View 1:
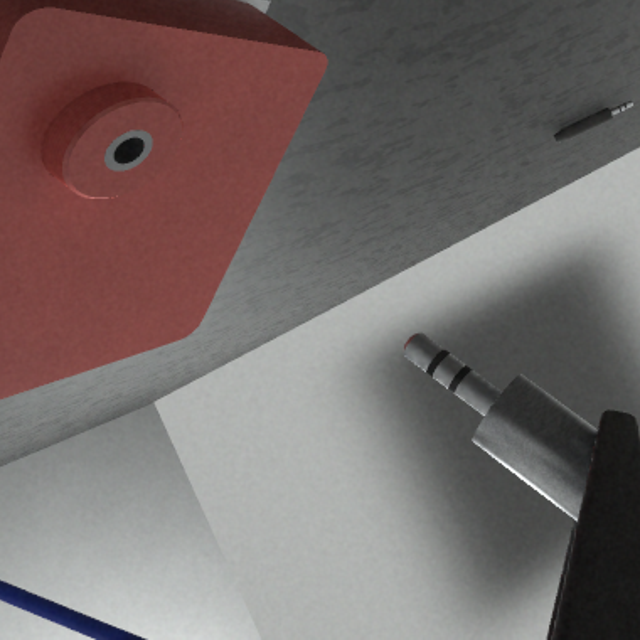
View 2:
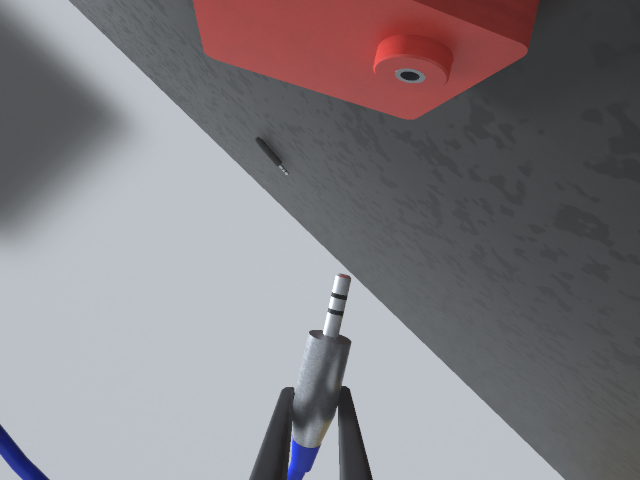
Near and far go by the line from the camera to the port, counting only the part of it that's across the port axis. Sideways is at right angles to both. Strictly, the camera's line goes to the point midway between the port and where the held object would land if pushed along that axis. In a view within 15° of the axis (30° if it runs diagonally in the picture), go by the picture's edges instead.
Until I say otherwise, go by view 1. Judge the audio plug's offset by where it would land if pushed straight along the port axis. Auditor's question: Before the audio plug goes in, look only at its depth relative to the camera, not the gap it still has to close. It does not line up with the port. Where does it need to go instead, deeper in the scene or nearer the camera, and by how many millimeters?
Nearer the camera, 7.1 mm

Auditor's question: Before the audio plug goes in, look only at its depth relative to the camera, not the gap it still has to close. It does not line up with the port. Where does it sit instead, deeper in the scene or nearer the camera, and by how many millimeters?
Deeper in the scene, 7.1 mm

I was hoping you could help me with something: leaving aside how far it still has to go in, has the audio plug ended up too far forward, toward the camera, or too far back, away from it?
back
